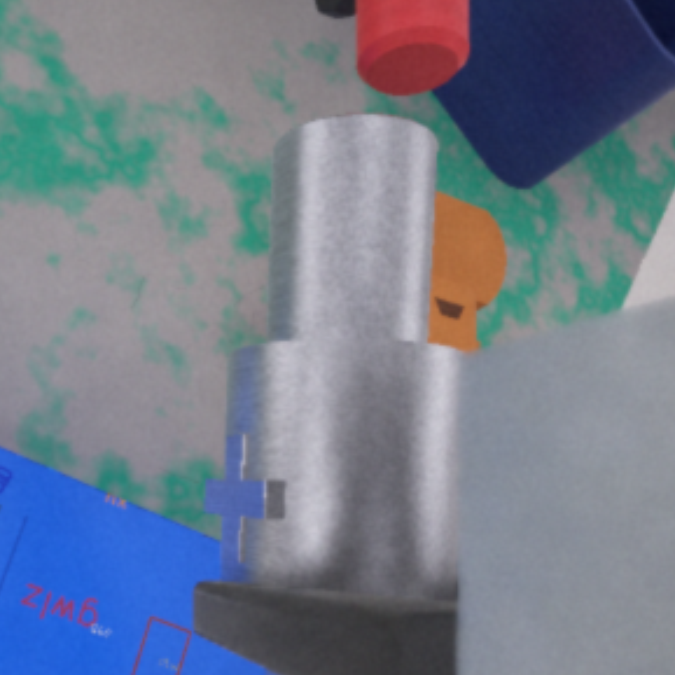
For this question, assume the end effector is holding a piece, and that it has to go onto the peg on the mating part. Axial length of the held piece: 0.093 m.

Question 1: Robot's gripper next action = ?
Tilt the piece's tail end 3° right and 4° closer to the camera, pivoting on its leading end. Move the piece 6 mm right and 2 mm closer to the camera. Then slide it straight on.

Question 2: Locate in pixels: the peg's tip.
(411, 70)

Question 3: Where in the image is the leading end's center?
(353, 148)

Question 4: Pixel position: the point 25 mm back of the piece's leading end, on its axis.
(344, 371)

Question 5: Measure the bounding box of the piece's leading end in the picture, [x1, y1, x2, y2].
[273, 111, 437, 179]

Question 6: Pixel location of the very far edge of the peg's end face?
(410, 95)

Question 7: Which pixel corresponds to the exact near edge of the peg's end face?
(413, 43)

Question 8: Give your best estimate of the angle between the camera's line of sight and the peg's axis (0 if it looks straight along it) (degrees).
60

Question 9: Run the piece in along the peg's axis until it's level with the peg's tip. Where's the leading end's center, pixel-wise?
(353, 86)
